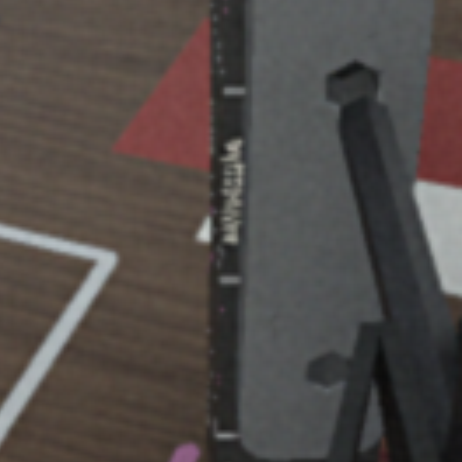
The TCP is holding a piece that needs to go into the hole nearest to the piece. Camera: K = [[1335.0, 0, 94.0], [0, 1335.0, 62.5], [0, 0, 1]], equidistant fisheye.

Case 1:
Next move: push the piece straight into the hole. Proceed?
Yes. It's lined up and straight, so guide it straight in.
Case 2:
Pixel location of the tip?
[361, 116]
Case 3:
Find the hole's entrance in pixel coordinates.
[353, 88]
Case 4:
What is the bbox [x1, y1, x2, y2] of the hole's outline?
[327, 64, 380, 112]
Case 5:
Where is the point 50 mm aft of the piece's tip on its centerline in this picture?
[448, 439]
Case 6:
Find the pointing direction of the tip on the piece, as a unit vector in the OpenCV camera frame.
[0.01, -0.52, 0.86]
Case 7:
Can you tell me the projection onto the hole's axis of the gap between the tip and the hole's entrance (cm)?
0.61 cm
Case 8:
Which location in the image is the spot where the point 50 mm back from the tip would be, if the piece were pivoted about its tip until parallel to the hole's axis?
[446, 439]
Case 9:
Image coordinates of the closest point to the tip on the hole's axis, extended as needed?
[361, 116]
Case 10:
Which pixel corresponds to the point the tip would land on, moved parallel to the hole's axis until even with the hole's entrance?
[353, 88]
